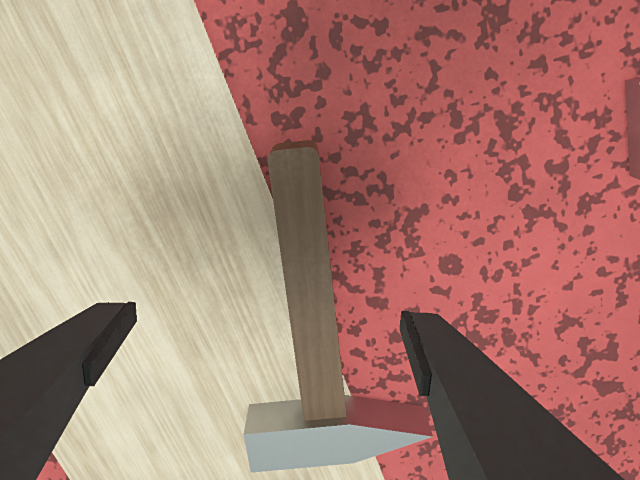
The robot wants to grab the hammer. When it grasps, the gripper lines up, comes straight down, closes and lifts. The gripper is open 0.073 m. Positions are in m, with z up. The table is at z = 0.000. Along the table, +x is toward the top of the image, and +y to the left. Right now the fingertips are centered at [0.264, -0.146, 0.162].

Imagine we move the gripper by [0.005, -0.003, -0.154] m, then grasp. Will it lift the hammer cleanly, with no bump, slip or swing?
No

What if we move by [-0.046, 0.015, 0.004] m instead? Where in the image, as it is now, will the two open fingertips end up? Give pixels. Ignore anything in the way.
[99, 454] and [344, 461]

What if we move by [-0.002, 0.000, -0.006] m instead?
[144, 307] and [396, 315]
